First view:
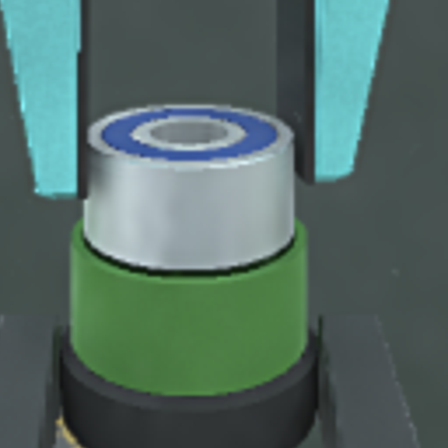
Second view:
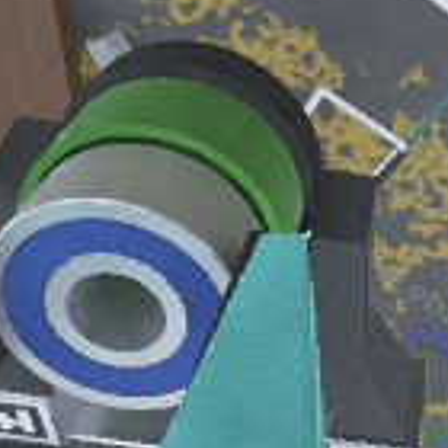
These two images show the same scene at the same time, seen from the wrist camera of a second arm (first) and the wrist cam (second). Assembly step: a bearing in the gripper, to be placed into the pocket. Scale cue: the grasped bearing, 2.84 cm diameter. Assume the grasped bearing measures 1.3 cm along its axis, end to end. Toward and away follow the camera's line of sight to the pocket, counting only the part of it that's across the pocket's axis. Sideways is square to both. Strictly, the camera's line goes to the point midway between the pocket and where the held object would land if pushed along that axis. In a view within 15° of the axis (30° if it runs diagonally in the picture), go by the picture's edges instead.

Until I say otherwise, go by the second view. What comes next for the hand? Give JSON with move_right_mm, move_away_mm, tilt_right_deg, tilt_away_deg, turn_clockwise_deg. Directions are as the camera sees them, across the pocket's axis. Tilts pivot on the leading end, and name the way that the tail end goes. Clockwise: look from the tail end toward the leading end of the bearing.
{"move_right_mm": -0.1, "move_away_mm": -0.2, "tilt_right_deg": 0, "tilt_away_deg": 0, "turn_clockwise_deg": 0}
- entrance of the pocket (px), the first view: [189, 231]
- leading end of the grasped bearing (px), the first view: [189, 225]
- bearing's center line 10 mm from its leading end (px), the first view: [189, 151]
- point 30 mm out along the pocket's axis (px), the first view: [189, 11]
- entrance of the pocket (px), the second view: [153, 244]
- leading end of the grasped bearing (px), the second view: [150, 250]
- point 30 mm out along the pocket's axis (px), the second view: [57, 419]
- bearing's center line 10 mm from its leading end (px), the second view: [123, 299]
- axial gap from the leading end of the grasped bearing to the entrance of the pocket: 1 mm
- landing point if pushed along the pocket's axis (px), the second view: [153, 246]
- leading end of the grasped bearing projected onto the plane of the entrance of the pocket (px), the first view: [189, 232]
